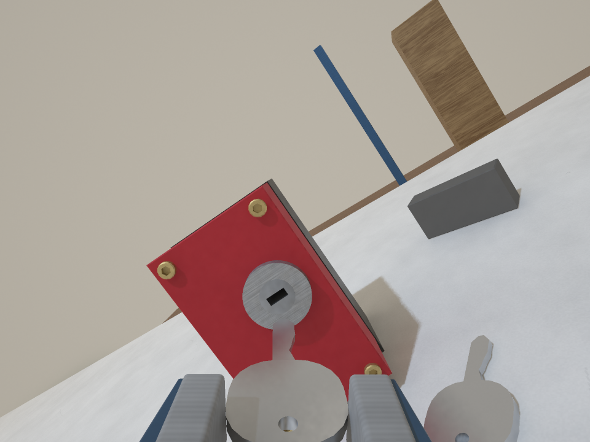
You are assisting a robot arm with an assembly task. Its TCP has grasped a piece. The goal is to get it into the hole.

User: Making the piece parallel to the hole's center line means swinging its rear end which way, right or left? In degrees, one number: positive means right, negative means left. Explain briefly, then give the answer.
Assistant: Tip at (283, 322)
30 mm back along its center line: (286, 387)
If it were straight, that would be at (281, 375)
The difference has a component of 5.9 px right
At about 4.27 px/mm, that's 5.9 / 4.27 = 1.4 mm
Its rear end leans asin(1.4 / 30) = 3° that way, so its tip points left
So: -3
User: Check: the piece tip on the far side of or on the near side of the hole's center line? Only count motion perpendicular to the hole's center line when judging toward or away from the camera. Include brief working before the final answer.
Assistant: Tip at (283, 322), hole at (277, 296)
Gap along the axis ≈ 13.2 mm
Pushed straight in, it lands at (284, 306)
Its miss has a component of 9.3 px to the far side
Scale that way ≈ 2.75 px/mm
Offset = 9.3 / 2.75 = 3.4 mm
So: far side
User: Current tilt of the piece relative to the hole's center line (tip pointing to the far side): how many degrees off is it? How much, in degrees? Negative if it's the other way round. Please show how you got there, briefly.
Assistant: Tip at (283, 322)
30 mm back along its center line: (286, 387)
If it were straight, that would be at (281, 375)
The difference has a component of 12.7 px to the far side
At about 3.96 px/mm, that's 12.7 / 3.96 = 3.2 mm
Its rear end leans asin(3.2 / 30) = 6° that way, so its tip points to the near side
So: -6
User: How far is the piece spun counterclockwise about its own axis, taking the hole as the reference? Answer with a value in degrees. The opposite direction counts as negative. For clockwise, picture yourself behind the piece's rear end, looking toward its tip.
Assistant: -35
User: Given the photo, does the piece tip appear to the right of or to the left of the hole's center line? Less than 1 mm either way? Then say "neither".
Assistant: right
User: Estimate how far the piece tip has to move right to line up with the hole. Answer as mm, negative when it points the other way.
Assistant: -2.6
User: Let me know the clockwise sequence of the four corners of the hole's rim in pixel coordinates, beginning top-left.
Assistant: (266, 299), (283, 287), (288, 294), (271, 306)
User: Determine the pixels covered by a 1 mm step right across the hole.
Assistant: 2.9
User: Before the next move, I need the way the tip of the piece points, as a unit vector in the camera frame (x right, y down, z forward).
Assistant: [-0.05, -0.25, 0.97]
